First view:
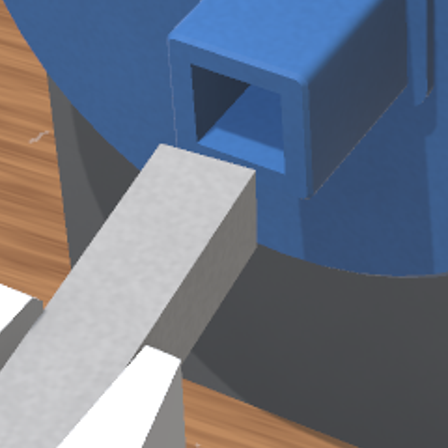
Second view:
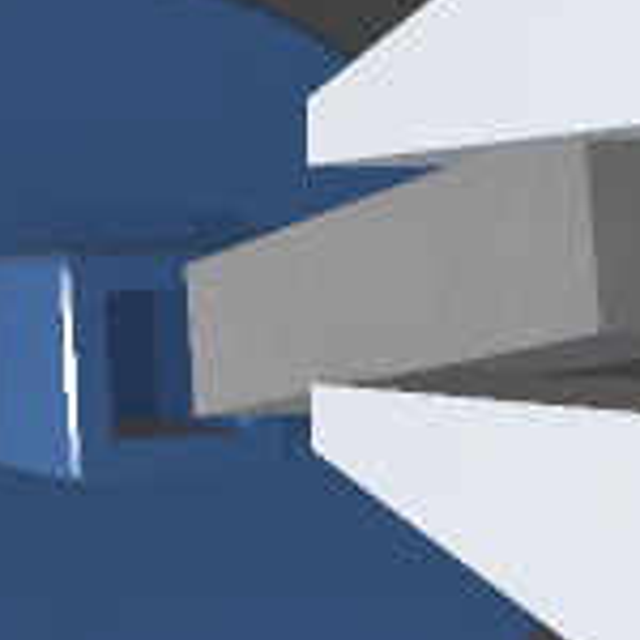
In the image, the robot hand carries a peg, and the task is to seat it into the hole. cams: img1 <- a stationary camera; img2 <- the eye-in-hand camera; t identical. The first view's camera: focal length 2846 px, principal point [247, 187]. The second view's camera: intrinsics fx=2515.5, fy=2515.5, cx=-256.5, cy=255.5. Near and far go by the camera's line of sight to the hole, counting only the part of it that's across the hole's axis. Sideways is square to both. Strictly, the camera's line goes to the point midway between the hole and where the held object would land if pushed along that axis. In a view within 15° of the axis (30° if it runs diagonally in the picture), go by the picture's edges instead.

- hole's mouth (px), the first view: [238, 119]
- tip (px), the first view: [209, 195]
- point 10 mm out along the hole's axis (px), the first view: [176, 187]
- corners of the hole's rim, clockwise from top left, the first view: [190, 63], [280, 94], [285, 174], [197, 143]
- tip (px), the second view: [262, 339]
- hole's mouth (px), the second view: [178, 362]
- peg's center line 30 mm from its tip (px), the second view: [508, 272]
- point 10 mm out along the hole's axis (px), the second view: [241, 367]
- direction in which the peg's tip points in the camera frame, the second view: [-0.18, 0.13, 0.97]
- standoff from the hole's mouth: 7 mm
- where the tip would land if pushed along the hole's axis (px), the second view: [215, 336]
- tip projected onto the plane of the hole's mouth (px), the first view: [253, 145]

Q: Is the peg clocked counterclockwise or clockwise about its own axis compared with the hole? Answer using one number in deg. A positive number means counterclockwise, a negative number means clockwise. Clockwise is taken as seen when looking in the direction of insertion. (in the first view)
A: -2

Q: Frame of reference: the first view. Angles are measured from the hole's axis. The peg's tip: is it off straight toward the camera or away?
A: Away, by 4°.

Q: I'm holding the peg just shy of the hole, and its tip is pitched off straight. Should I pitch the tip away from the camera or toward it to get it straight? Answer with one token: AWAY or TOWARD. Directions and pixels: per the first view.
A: TOWARD

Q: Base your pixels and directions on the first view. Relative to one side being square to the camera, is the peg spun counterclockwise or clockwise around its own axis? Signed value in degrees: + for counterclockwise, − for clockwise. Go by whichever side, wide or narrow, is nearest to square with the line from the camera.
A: 26

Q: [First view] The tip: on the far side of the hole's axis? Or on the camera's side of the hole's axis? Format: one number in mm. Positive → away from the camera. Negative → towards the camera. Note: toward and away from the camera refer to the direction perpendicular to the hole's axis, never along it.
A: 1

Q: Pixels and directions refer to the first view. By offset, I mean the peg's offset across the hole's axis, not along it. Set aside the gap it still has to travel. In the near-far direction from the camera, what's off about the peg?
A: It's too far from the camera.
